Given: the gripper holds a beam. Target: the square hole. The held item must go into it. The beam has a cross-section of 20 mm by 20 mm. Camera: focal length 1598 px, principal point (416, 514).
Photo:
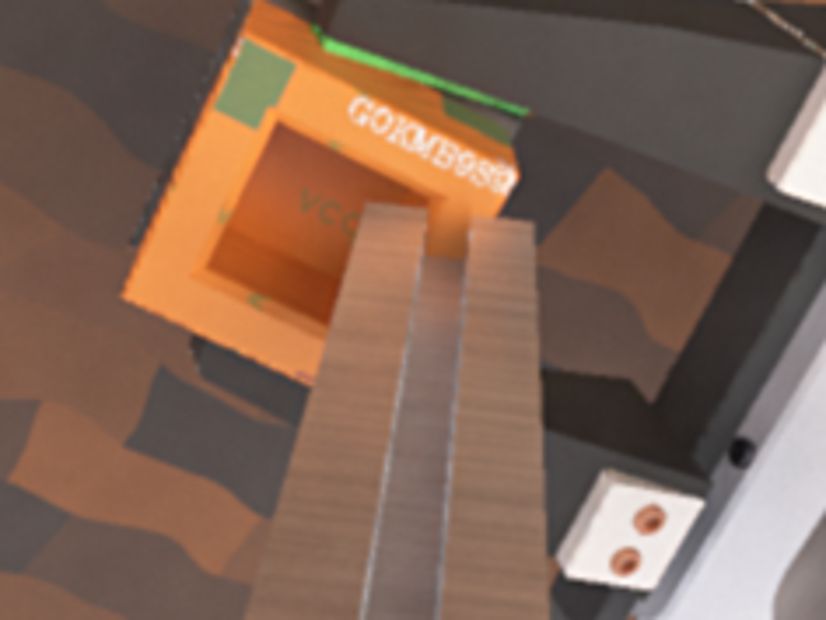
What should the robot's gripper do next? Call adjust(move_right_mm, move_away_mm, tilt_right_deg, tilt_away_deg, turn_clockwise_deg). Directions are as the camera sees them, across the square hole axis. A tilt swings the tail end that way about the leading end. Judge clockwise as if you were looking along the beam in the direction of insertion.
adjust(-14.9, -6.5, 4, 2, 21)
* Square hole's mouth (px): (316, 237)
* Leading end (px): (440, 292)
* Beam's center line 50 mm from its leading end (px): (418, 467)
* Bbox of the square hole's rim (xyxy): [203, 122, 432, 344]
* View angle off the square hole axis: 19°
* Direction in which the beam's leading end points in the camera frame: [0.05, -0.45, 0.89]
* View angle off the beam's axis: 19°
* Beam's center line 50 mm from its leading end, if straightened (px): (458, 481)
